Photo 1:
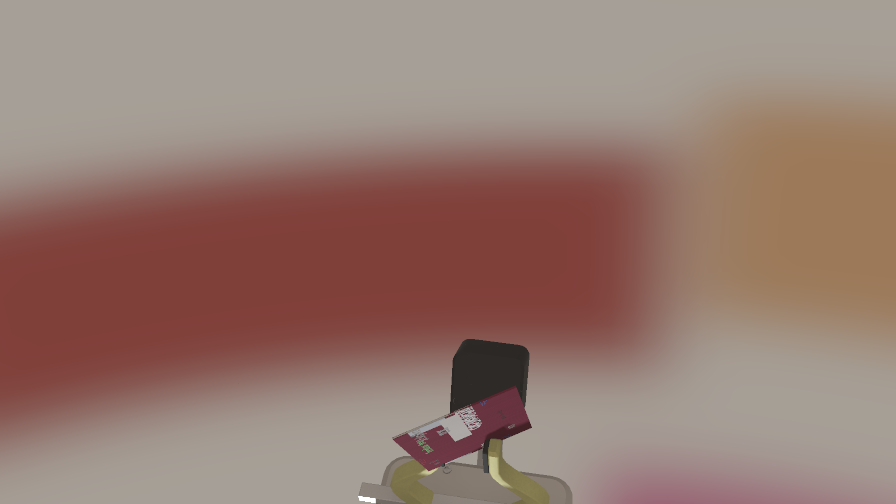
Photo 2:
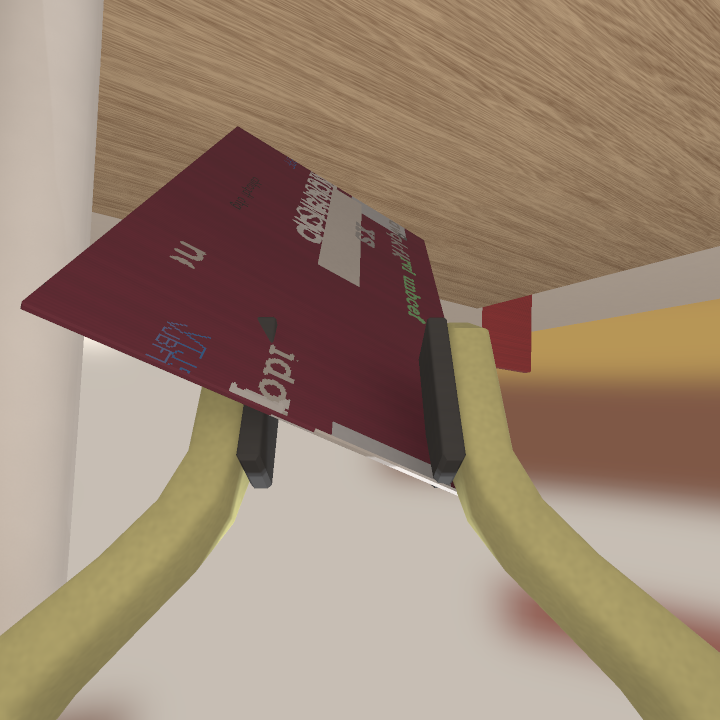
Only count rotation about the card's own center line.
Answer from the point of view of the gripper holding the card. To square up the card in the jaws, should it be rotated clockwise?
No

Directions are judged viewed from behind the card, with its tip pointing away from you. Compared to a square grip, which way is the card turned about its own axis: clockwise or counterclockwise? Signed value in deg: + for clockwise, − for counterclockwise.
30.4
